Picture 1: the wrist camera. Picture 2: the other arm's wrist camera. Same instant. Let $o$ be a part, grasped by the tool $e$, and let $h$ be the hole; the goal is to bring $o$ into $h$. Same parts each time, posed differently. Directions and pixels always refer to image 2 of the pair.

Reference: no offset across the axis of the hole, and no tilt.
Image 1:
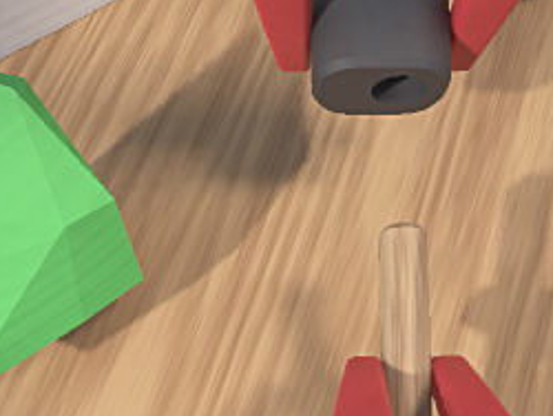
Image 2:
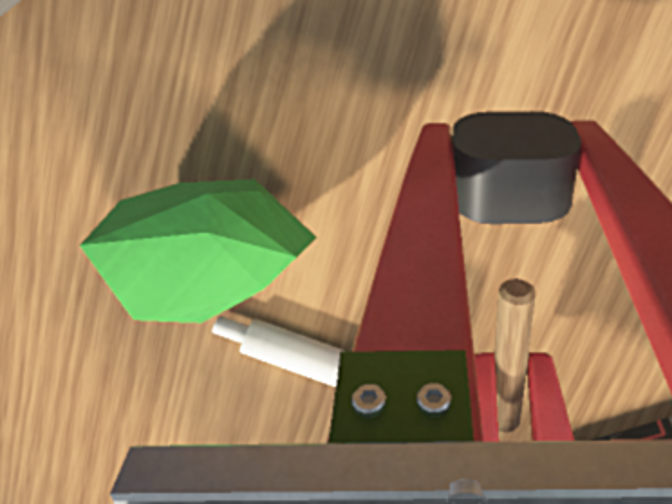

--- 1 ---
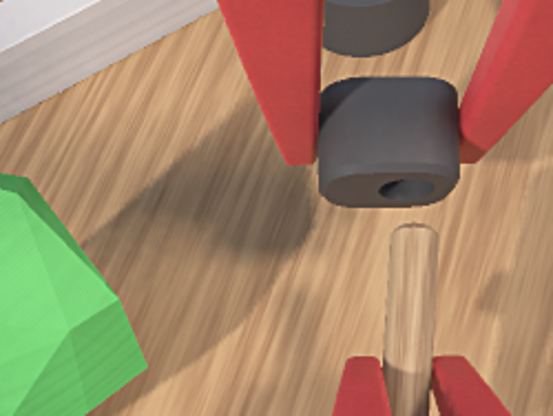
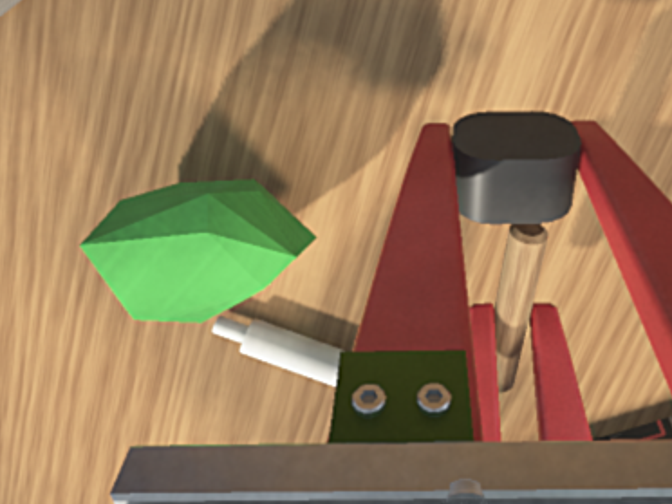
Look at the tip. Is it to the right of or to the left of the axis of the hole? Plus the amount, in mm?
1 mm right
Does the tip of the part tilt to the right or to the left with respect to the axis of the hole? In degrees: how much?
4.6° right
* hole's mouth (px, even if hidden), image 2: (525, 201)
